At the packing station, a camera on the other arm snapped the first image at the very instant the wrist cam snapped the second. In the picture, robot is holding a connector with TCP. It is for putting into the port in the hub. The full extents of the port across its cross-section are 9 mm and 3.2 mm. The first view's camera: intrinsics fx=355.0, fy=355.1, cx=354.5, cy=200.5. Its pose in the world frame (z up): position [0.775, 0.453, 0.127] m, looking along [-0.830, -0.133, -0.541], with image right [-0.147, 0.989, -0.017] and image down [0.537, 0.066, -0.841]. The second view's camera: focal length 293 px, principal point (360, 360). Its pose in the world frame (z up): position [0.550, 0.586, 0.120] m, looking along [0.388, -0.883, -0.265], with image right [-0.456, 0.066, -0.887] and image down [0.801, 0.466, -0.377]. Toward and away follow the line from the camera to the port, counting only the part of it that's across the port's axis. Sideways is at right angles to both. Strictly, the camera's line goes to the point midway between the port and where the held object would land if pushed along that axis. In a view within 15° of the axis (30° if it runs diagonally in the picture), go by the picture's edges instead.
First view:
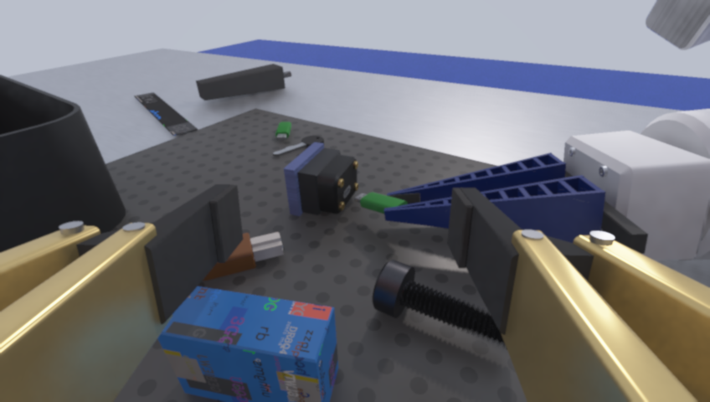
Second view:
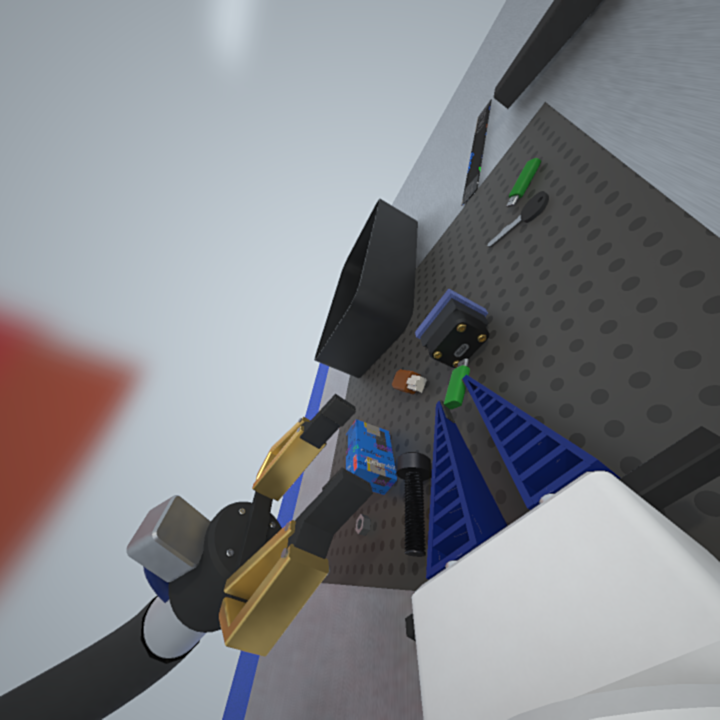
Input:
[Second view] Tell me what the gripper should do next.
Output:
Tilt the connector's tail end 26 degrees right and 5 degrees towards the camera, pivoting on its tip. Move the connector 1.3 mm right and 2.1 mm towards the camera. Then push it straight in.
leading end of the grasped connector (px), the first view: (358, 197)
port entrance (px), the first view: (347, 191)
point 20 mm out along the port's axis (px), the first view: (377, 197)
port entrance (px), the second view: (461, 350)
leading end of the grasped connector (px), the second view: (463, 361)
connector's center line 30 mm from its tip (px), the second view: (453, 400)
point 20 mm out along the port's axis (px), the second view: (469, 370)
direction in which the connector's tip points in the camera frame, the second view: [0.38, -0.76, 0.52]
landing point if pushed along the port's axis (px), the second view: (460, 353)
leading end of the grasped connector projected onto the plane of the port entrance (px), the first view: (345, 194)
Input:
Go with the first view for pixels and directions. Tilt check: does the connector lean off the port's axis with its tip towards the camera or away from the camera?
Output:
away
